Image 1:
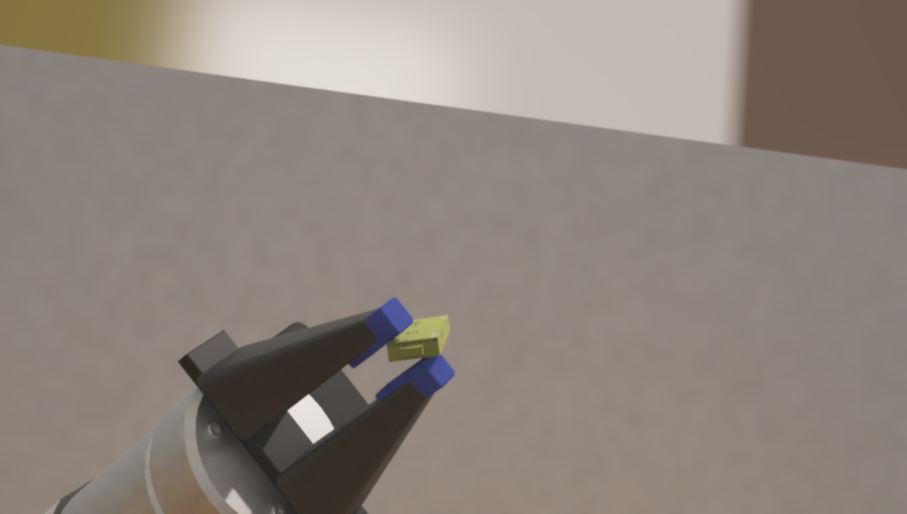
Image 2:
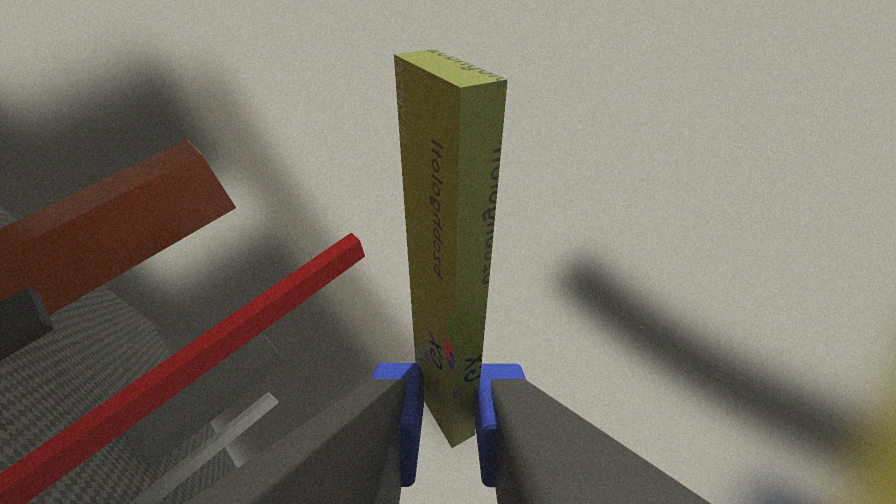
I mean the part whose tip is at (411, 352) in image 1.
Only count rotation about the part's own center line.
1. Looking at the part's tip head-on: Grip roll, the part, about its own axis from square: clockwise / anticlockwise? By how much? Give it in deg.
Clockwise, 30°
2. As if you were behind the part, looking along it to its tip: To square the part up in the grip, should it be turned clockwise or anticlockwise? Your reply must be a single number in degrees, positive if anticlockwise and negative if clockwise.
-30
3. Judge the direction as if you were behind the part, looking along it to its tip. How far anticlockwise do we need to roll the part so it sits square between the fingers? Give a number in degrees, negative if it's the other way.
-30
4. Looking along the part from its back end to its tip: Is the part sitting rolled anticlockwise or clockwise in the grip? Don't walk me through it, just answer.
Anticlockwise
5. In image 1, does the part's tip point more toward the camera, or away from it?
Toward
